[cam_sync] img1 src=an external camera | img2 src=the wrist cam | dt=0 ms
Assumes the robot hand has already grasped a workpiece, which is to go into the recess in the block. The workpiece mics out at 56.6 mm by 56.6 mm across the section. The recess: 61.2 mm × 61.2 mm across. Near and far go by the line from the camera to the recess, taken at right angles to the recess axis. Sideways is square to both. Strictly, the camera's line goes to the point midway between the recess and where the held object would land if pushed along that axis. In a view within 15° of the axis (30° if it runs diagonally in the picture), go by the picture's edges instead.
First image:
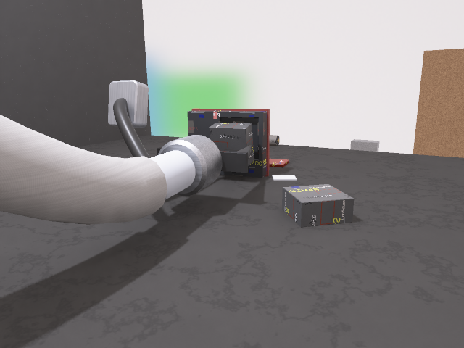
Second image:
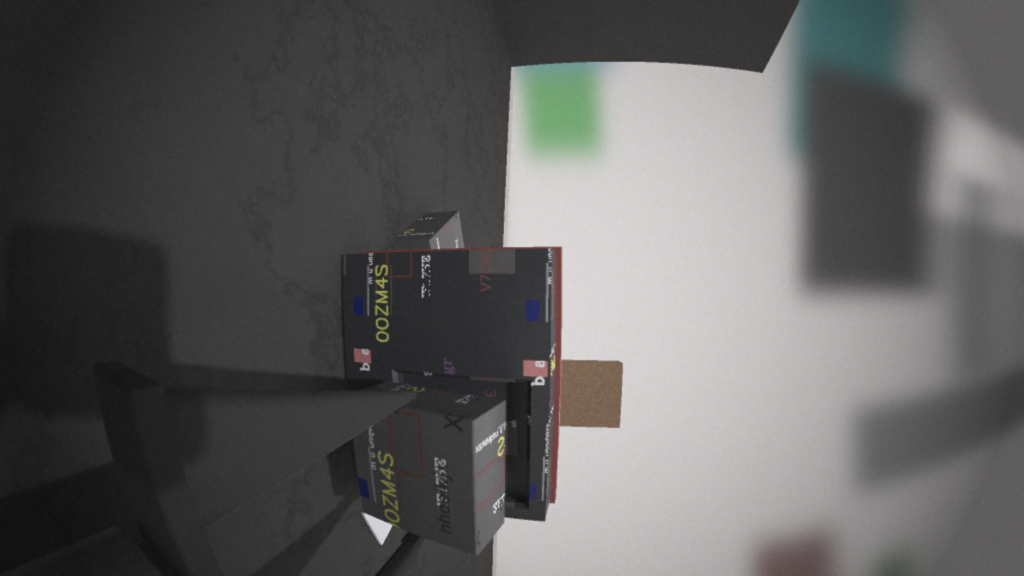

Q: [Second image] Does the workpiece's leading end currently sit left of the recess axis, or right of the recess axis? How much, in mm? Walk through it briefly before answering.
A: Leading end at (444, 452), recess at (459, 443)
Gap along the axis ≈ 11.9 mm
Pushed straight in, it lands at (454, 441)
Its miss has a component of 4.8 px left
Scale that way ≈ 2.19 px/mm
Offset = 4.8 / 2.19 = 2.2 mm
So: Left, 2.2 mm
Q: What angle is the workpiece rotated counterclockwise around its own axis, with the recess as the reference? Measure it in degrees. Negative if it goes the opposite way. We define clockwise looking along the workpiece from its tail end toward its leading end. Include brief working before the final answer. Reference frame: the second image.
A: Across its leading end, its midline runs from (442, 390) to (447, 506)
Matched to the recess, that would run from (442, 390) to (447, 506)
So it's rolled about 0°
So: 0
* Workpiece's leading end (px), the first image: (235, 141)
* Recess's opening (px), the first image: (238, 138)
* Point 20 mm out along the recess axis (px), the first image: (233, 140)
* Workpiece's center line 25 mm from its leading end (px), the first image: (228, 146)
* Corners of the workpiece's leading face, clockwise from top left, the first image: (216, 122), (252, 123), (254, 159), (220, 157)
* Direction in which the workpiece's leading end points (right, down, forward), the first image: [0.39, -0.39, 0.84]
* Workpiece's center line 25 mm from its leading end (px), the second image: (410, 474)
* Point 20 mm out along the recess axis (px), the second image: (443, 462)
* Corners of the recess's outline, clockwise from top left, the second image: (395, 373), (526, 384), (524, 505), (405, 486)
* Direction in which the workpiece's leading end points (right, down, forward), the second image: [0.37, 0.02, 0.93]
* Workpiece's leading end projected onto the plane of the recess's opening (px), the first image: (238, 139)
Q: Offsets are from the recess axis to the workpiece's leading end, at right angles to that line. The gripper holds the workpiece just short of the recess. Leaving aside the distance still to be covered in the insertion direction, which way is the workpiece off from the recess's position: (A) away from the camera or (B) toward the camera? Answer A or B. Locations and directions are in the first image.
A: A
